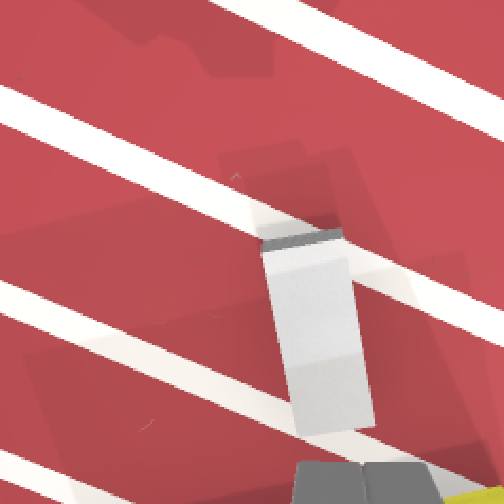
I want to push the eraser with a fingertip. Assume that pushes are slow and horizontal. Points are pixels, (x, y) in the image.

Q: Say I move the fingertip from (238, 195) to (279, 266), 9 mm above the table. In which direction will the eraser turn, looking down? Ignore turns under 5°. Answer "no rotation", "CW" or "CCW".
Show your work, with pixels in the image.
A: In the image, it goes mostly down.
The center of mass is at (319, 334).
The push's line passes through the center of mass.
Pushing down, through the center of mass, slides it with almost no turn.
Answer: no rotation
